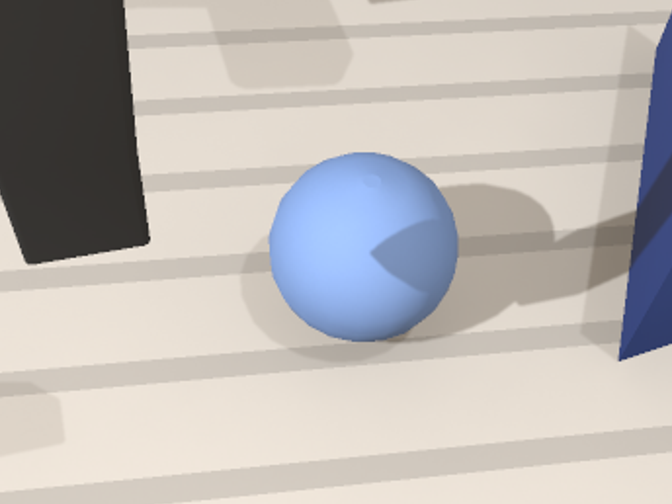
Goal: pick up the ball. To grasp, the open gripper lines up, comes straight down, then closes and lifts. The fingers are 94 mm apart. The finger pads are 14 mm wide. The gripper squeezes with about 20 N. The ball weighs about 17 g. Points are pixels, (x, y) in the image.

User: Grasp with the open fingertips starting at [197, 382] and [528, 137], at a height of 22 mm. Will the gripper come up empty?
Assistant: No.
